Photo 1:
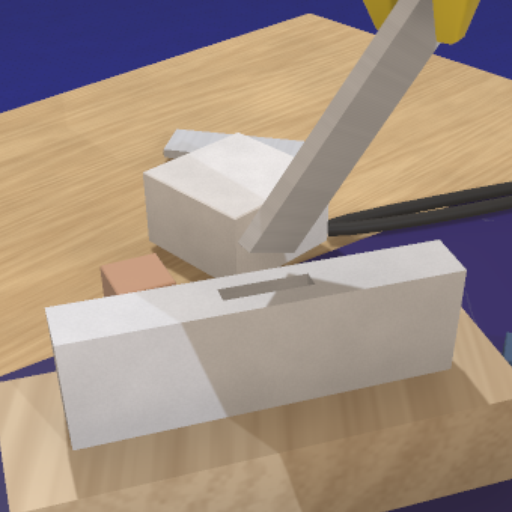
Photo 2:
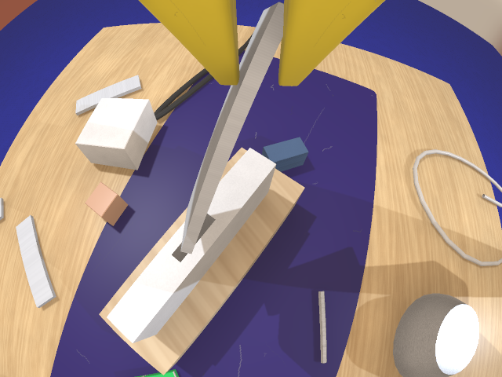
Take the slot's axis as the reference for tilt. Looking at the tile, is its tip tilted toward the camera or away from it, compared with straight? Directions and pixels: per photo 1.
toward

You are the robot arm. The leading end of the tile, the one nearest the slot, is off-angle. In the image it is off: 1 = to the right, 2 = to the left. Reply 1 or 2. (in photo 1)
2

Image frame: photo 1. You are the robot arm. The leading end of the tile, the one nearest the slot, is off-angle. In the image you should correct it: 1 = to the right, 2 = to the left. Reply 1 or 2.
1

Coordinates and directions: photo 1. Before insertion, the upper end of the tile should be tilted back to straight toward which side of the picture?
Left
